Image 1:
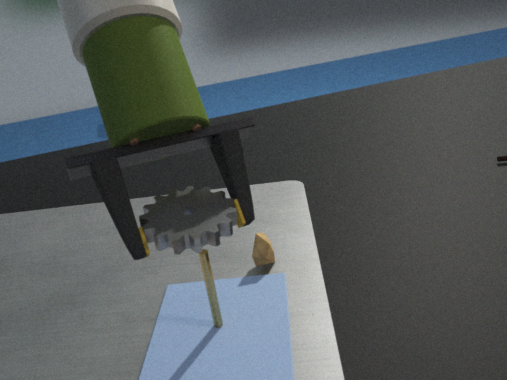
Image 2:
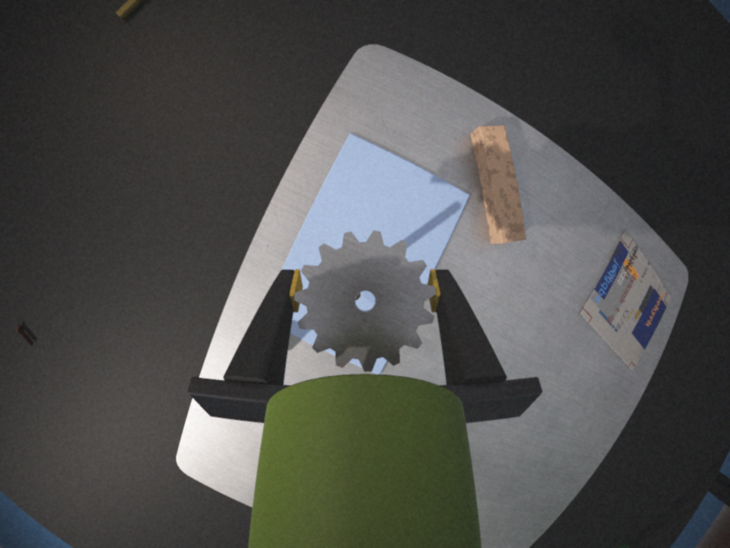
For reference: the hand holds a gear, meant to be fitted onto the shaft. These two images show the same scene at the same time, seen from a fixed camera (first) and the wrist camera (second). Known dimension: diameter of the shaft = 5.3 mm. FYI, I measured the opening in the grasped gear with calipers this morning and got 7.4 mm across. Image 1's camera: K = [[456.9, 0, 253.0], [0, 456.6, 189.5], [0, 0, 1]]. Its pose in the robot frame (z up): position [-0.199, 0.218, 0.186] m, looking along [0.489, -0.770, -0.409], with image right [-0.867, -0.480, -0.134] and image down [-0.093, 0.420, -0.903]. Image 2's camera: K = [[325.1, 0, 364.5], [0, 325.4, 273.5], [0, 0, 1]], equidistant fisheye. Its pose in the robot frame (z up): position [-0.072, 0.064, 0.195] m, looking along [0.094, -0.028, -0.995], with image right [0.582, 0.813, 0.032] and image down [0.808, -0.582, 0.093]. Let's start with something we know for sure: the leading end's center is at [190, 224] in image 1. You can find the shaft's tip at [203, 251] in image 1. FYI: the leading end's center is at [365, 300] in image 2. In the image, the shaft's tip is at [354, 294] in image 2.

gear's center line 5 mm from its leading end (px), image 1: [188, 216]
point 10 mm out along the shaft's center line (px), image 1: [199, 236]
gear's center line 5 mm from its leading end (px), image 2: [365, 301]
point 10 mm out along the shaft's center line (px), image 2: [354, 298]
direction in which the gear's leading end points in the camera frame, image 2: [0.00, 0.06, 1.00]
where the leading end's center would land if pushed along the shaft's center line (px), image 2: [363, 292]
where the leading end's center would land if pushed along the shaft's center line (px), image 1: [196, 254]

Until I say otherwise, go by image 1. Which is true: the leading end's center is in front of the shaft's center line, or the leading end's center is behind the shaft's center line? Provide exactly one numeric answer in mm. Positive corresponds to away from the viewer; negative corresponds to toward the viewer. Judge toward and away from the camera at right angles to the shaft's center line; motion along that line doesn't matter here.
-1.6

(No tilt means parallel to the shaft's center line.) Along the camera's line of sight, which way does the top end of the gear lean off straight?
Toward the camera

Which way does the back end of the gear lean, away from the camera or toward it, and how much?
Toward the camera, 8 degrees.

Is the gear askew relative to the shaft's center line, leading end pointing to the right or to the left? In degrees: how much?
left, 4 deg

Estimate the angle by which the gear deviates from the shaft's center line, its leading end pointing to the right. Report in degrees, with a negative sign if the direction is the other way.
-4

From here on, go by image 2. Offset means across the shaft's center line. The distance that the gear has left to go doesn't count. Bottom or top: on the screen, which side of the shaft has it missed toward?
top

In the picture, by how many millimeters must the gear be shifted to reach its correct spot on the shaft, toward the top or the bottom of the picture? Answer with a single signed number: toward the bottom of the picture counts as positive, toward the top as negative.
+0.7 mm
